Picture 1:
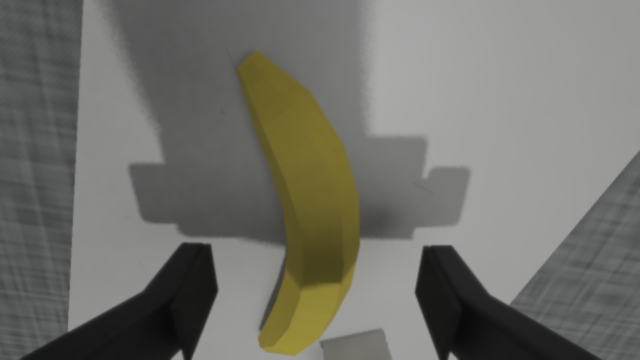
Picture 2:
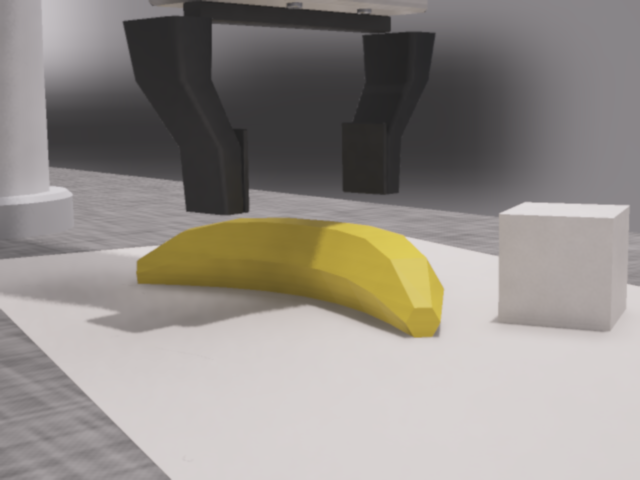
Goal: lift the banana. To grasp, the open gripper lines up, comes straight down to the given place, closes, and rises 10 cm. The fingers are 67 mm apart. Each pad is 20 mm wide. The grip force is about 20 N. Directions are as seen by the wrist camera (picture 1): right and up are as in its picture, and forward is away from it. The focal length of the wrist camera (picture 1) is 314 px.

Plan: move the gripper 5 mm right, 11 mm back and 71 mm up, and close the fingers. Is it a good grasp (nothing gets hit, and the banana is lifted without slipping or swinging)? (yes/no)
no

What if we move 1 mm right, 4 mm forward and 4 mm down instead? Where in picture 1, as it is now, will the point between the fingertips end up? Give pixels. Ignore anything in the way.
(320, 276)

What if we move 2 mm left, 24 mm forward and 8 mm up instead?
(312, 231)

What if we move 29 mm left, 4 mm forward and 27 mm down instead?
(232, 343)

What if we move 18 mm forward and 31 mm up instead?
(317, 175)
